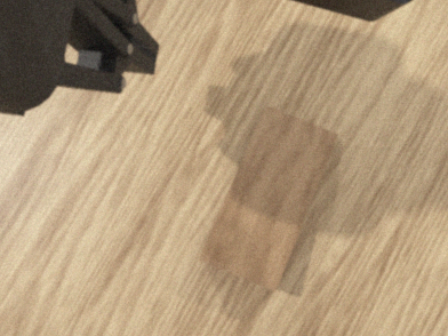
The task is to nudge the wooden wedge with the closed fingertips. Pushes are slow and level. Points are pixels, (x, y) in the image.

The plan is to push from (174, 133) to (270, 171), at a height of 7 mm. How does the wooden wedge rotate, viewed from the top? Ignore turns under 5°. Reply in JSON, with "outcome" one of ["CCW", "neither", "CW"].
{"outcome": "CW"}
